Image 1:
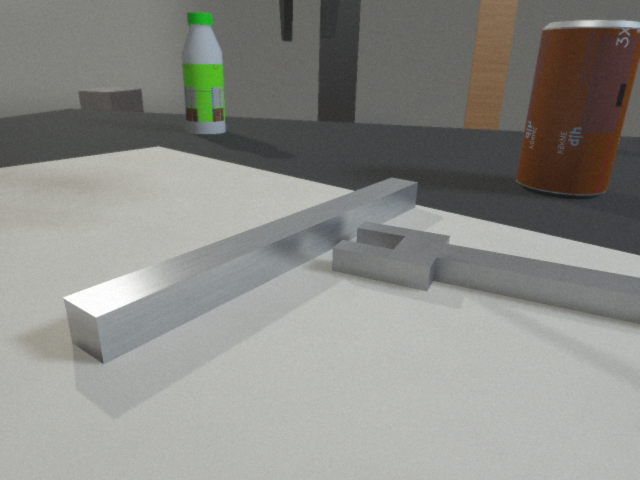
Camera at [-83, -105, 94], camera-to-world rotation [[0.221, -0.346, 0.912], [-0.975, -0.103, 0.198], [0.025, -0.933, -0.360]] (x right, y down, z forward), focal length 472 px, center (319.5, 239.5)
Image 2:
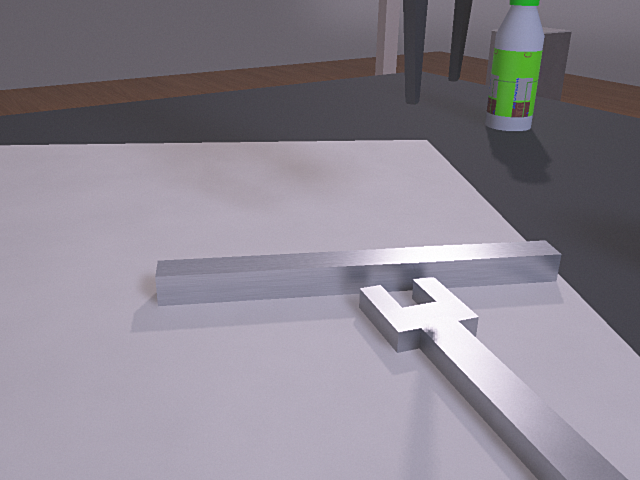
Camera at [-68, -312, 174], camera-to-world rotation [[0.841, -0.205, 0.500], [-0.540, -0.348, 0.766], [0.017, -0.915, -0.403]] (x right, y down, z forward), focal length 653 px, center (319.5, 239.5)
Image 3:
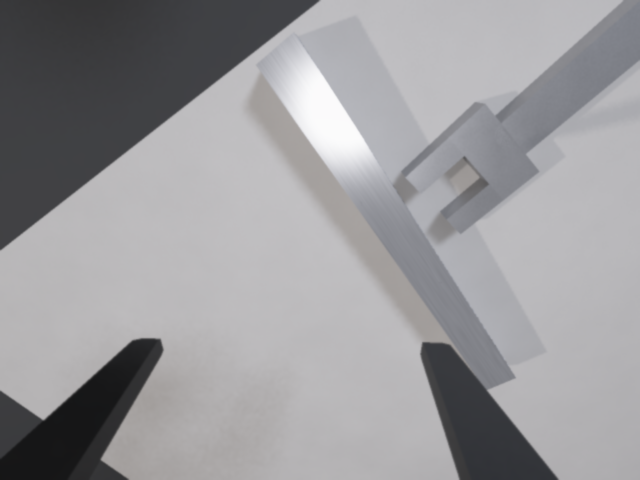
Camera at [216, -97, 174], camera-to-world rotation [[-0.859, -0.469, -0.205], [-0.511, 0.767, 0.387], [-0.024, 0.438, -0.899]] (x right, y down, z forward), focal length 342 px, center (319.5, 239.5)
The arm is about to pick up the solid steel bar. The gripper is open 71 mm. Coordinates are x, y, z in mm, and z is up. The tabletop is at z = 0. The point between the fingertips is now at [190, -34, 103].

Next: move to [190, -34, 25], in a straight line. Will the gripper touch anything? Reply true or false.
false

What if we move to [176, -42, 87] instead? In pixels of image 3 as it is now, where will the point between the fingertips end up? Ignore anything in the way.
[344, 310]

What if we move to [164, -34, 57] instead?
[357, 291]

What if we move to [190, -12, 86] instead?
[262, 351]

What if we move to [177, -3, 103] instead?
[278, 425]
